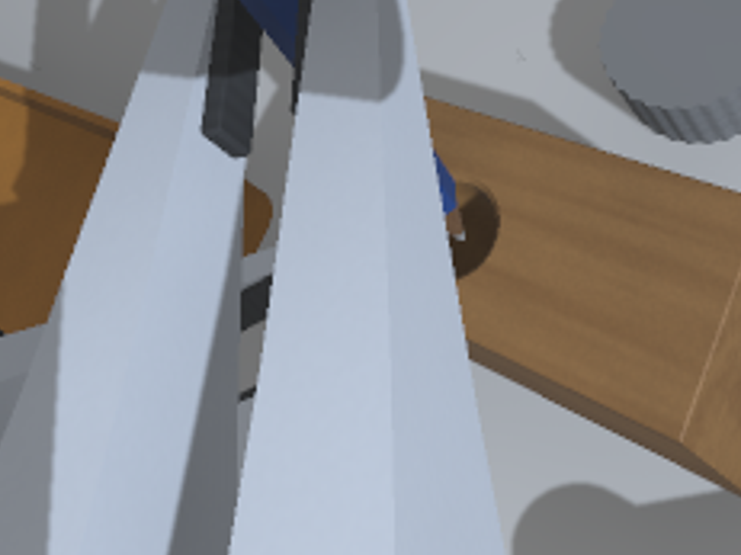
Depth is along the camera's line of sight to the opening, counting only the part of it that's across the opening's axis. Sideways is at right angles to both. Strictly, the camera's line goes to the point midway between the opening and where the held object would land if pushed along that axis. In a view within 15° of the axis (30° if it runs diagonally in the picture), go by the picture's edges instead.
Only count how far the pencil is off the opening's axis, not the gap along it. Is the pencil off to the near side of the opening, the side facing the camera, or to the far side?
near
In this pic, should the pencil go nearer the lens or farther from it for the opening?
Farther
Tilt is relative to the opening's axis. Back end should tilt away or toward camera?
away
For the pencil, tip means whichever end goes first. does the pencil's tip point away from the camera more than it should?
yes
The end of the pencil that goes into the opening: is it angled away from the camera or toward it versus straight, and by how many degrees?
Away from the camera, 8°
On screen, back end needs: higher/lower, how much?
Lower, 6°
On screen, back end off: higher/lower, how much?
Higher, 6°
